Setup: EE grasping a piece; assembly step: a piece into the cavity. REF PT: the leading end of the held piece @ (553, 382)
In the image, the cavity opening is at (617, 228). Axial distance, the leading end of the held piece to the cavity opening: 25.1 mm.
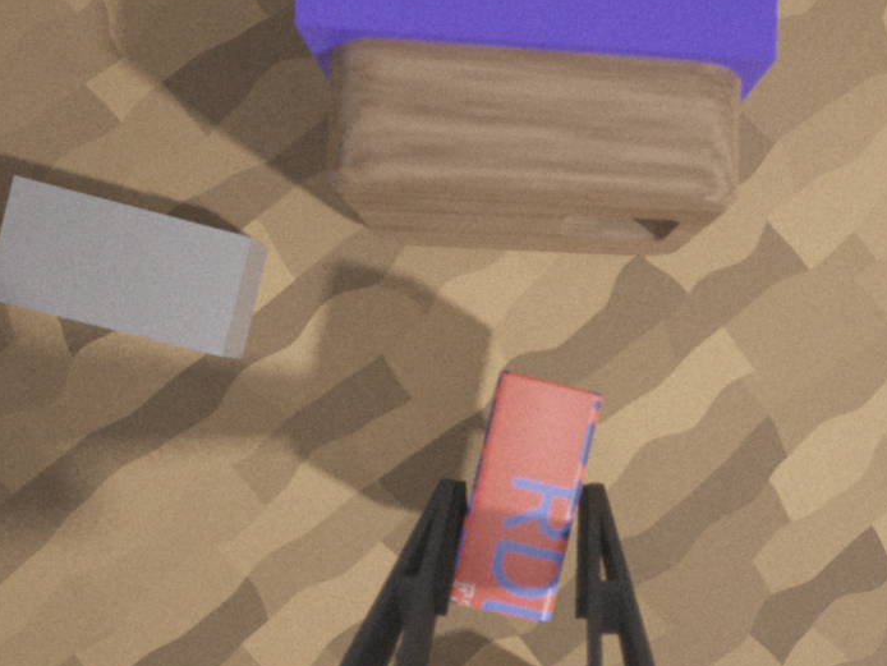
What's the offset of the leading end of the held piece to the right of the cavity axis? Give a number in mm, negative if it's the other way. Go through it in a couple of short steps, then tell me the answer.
Tip at (553, 382), cavity at (617, 228)
Gap along the axis ≈ 25.1 mm
Pushed straight in, it lands at (557, 228)
Its miss has a component of 60.5 px left
Scale that way ≈ 6.13 px/mm
Offset = 60.5 / 6.13 = 9.9 mm
=> -9.9

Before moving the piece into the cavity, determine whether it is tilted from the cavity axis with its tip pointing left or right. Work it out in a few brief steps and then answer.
Tip at (553, 382)
30 mm back along its center line: (511, 558)
If it were straight, that would be at (548, 562)
The difference has a component of 37.1 px left
At about 6.03 px/mm, that's 37.1 / 6.03 = 6.2 mm
Its tail end leans asin(6.2 / 30) = 12° that way, so its tip points right
=> right

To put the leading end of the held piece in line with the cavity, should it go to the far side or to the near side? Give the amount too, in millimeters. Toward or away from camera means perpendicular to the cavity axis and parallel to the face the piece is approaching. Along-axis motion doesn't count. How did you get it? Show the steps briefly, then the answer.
Tip at (553, 382), cavity at (617, 228)
Gap along the axis ≈ 25.1 mm
Pushed straight in, it lands at (557, 228)
Its miss has a component of 1.8 px to the far side
Scale that way ≈ 1.21 px/mm
Offset = 1.8 / 1.21 = 1.5 mm
=> near side, 1.5 mm
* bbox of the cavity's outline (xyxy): [559, 214, 683, 241]
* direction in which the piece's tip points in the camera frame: [0.23, -0.97, -0.03]
